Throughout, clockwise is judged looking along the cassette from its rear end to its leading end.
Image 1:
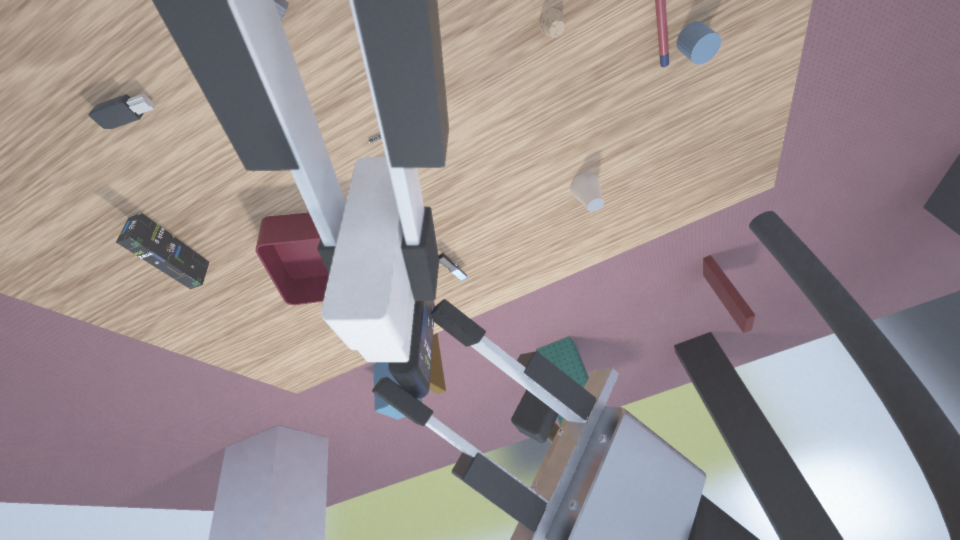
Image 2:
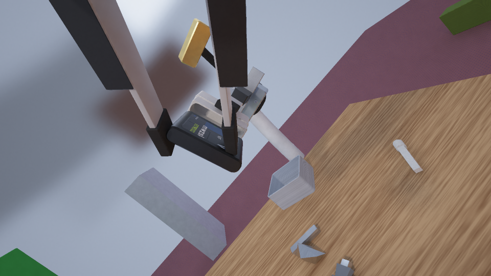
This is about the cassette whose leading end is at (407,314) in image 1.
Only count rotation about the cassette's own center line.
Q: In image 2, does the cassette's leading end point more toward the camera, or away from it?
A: Away
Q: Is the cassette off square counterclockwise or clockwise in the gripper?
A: Clockwise
